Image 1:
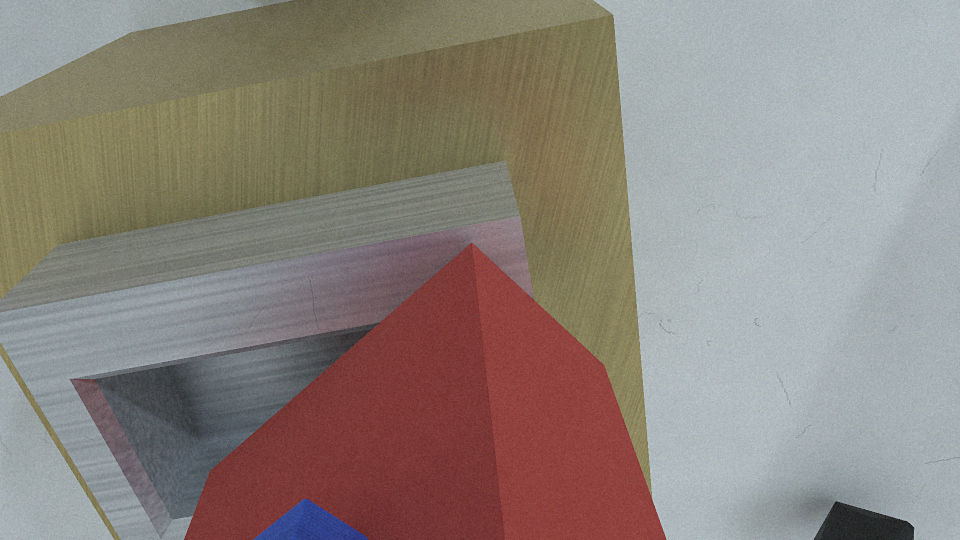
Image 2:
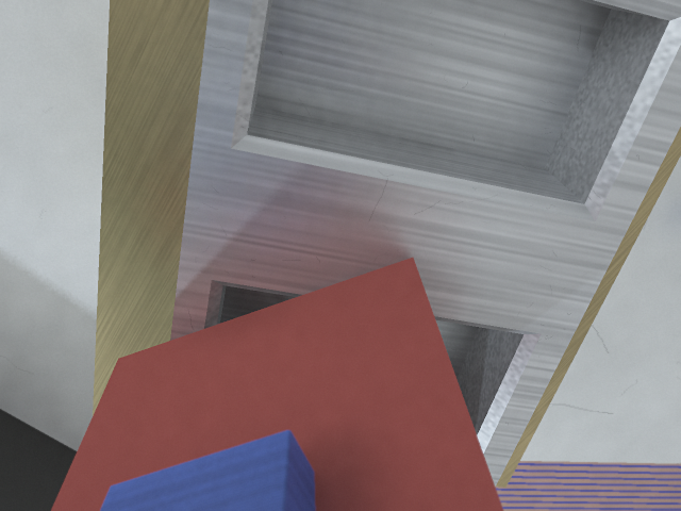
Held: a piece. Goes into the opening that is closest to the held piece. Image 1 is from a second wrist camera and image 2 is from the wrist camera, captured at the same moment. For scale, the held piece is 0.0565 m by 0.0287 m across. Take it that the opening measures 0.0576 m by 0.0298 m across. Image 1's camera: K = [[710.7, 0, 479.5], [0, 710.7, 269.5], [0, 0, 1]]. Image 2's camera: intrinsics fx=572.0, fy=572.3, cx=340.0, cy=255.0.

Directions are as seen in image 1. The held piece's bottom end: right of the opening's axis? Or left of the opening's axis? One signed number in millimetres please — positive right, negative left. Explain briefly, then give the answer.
Leading end at (402, 419), opening at (313, 430)
Gap along the axis ≈ 0.1 mm
Pushed straight in, it lands at (402, 418)
Its miss has a component of 86.3 px right
Scale that way ≈ 6.61 px/mm
Offset = 86.3 / 6.61 = 13.1 mm
Answer: 13.1

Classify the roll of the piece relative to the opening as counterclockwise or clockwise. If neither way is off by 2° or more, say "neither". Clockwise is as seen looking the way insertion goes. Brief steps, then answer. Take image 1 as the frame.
Across its leading end, its midline runs from (330, 365) to (466, 467)
Matched to the opening, that would run from (379, 342) to (422, 486)
So it's rolled about 33° counterclockwise
Answer: Counterclockwise

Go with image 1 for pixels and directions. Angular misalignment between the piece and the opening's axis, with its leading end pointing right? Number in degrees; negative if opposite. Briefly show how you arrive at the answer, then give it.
Leading end at (402, 419)
20 mm back along its center line: (396, 522)
If it were straight, that would be at (396, 522)
The difference has a component of 0.0 px left
At about 7.82 px/mm, that's 0.0 / 7.82 = 0.0 mm
Its tail end leans asin(0.0 / 20) = 0° that way
Answer: 0

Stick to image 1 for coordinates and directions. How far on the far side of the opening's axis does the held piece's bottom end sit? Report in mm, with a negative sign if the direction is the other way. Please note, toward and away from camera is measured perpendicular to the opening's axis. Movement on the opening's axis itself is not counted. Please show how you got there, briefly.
Image 1: leading end at (402, 419), opening at (313, 430)
Image 2: leading end at (292, 367), opening at (361, 379)
Let g be the gap along the axis, d the offset away from image 1's camera, and s the offset to the right in image 1
s ≈ 13.1 mm
In image 1 it looks -3.9 mm out along the axis: 0.67 g + 0.74 d - 0.06 s = -3.9
In image 2 it looks -3.9 mm out along the axis: 0.66 g - 0.57 d - 0.49 s = -3.9
Solving: g = 0.1 mm, d = -4.3 mm
Answer: -4.3
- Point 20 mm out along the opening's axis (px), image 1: (290, 535)
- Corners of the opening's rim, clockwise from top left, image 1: (89, 387), (481, 316), (513, 469), (168, 529)
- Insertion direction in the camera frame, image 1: [-0.06, -0.48, 0.88]
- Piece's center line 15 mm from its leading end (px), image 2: (290, 426)
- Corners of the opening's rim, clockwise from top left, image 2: (221, 291), (527, 340), (475, 452), (201, 417)
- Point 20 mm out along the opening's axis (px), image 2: (372, 462)
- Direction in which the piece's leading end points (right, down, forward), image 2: [-0.06, -0.48, 0.88]
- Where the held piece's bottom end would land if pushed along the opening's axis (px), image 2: (292, 367)

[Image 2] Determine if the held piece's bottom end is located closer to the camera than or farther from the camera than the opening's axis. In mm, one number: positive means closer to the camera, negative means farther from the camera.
4.2

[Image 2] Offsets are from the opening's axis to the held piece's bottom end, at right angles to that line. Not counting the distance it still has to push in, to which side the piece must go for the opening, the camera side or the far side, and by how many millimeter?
To the far side, 4.2 mm.

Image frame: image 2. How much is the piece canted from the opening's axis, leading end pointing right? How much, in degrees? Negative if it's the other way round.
0
